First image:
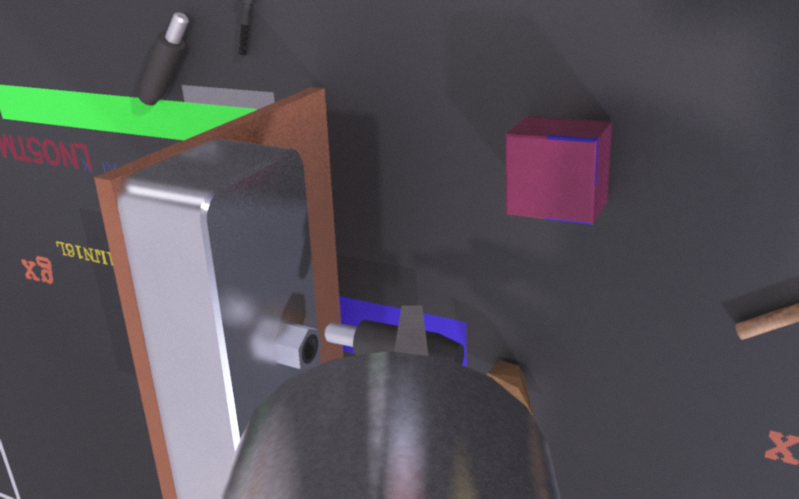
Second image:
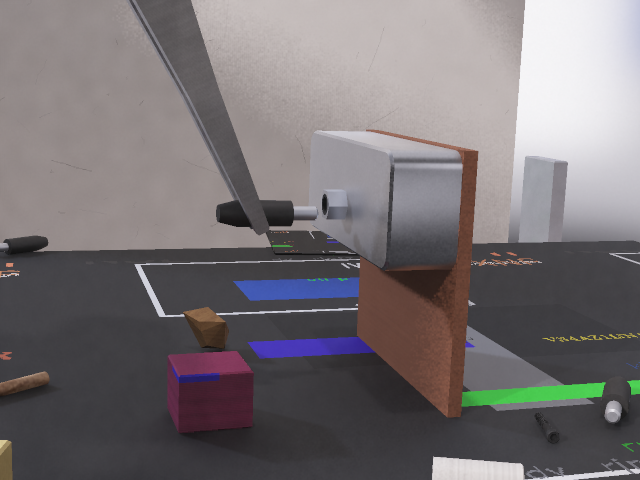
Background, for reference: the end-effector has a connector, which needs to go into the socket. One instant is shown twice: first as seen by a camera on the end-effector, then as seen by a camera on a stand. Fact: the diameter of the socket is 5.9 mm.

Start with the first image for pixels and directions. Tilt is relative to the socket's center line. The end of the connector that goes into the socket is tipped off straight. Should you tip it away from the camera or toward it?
toward
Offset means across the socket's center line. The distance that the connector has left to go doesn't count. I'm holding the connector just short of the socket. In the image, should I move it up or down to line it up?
down
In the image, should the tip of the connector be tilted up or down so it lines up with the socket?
up
